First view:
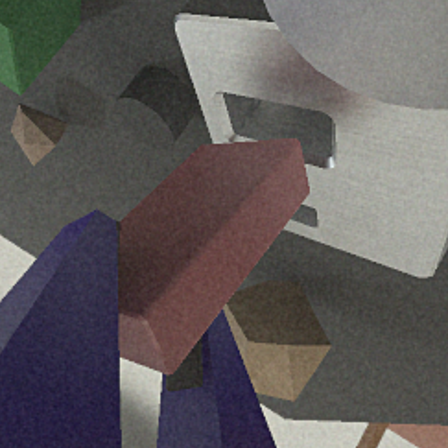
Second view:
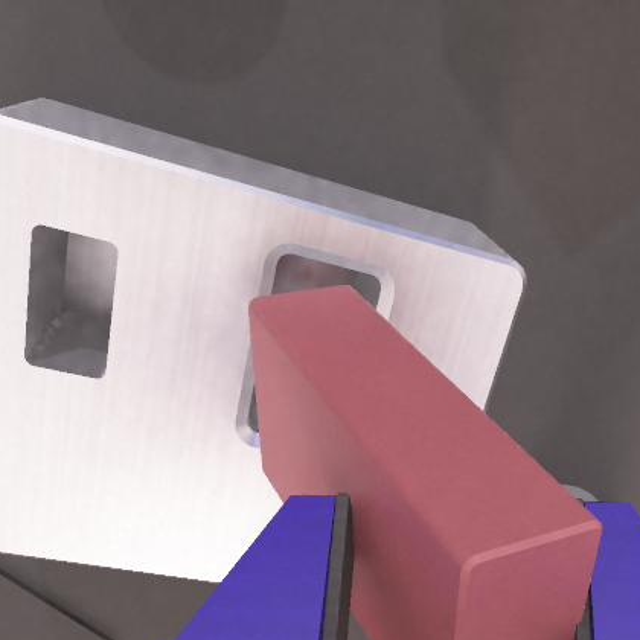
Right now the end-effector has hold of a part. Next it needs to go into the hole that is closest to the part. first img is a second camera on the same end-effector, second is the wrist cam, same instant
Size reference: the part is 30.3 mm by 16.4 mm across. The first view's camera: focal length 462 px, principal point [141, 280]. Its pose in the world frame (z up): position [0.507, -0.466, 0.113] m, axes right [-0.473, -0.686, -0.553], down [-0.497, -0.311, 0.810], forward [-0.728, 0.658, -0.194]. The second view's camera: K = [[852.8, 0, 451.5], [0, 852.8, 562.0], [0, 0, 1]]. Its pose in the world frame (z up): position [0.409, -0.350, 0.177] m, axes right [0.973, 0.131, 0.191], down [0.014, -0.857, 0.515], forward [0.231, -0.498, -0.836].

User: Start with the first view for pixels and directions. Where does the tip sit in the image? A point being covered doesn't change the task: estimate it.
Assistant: [252, 168]

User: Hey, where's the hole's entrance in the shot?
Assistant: [273, 130]

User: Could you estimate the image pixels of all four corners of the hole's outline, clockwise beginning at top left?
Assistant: [217, 96], [327, 118], [329, 165], [230, 139]

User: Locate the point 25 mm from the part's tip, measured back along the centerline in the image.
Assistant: [204, 221]

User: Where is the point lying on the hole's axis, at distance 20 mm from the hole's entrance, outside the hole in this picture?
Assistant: [235, 186]

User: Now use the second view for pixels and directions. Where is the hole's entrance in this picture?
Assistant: [313, 360]

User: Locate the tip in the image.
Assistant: [305, 383]

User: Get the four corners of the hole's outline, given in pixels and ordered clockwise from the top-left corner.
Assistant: [279, 253], [385, 280], [342, 453], [245, 434]

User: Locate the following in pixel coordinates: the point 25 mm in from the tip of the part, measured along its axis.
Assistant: [371, 465]

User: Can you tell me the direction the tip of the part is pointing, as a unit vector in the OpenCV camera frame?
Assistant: [-0.47, -0.59, 0.66]

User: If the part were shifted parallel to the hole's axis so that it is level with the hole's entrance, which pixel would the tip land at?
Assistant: [302, 359]

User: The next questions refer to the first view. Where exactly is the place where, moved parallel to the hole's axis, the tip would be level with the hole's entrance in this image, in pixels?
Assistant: [274, 135]

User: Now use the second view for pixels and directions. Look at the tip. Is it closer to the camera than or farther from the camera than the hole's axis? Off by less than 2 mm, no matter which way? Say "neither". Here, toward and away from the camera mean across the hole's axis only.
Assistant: neither

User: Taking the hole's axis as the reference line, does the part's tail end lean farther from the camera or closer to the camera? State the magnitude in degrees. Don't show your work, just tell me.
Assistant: 10° farther

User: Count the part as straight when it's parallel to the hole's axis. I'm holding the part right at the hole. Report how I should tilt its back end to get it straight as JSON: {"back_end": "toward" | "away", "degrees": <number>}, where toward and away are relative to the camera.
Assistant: {"back_end": "toward", "degrees": 10}

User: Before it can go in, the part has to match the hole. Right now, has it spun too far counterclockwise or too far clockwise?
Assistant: counterclockwise

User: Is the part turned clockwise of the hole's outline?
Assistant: No.
